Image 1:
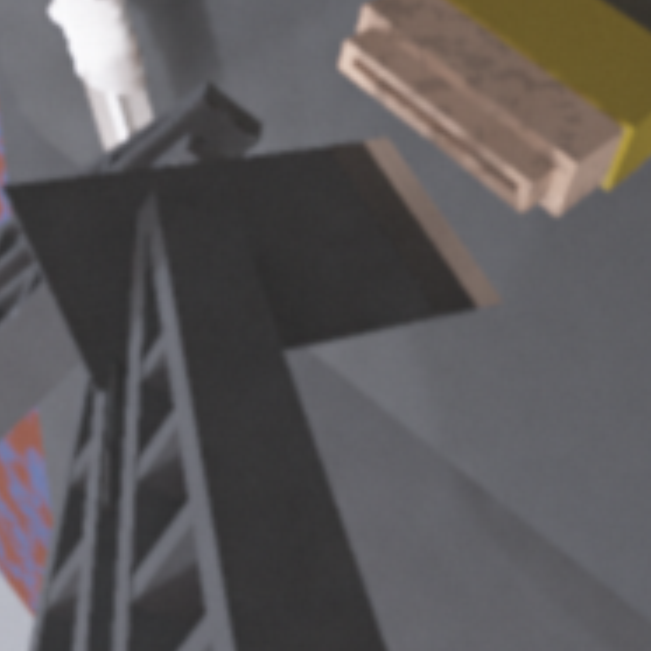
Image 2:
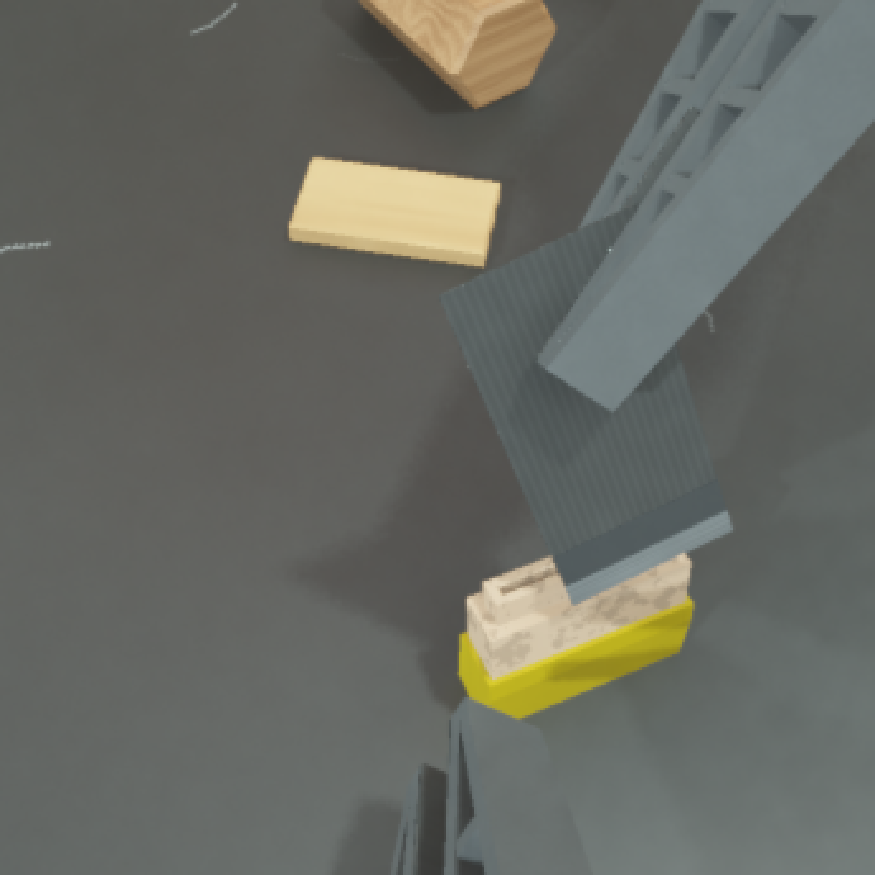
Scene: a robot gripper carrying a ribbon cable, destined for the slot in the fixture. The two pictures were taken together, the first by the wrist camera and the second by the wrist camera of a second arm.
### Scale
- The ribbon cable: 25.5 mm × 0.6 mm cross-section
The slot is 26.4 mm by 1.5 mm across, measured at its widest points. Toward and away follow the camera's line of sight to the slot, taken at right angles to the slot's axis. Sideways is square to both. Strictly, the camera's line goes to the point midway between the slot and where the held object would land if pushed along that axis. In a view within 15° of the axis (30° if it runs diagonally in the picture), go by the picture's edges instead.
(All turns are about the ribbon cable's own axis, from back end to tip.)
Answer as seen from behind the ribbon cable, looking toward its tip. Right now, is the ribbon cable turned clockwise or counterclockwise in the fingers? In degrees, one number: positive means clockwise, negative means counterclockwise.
4.0

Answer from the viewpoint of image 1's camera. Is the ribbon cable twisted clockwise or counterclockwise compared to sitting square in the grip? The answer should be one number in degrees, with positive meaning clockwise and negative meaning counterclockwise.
4.0
